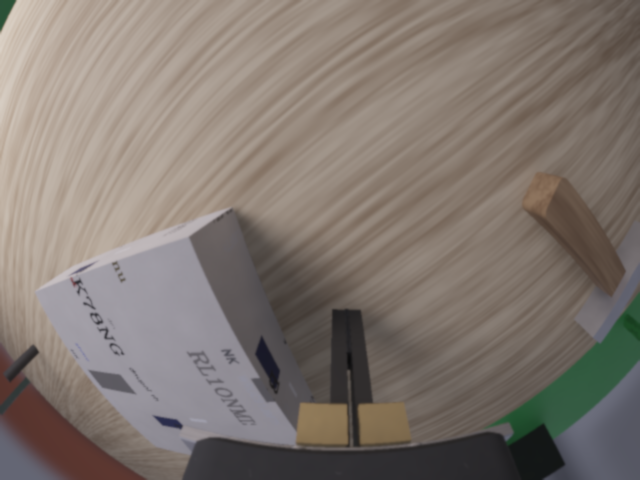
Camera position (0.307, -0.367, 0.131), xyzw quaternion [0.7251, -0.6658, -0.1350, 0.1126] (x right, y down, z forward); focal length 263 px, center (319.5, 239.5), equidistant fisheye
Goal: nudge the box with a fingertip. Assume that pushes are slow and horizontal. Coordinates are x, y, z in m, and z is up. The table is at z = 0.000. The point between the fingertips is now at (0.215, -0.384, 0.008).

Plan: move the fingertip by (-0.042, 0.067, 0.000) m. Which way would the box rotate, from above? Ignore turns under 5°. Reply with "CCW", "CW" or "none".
none

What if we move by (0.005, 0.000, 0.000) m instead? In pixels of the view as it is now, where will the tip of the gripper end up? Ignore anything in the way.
(346, 310)

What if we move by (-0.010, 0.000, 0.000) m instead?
(343, 330)
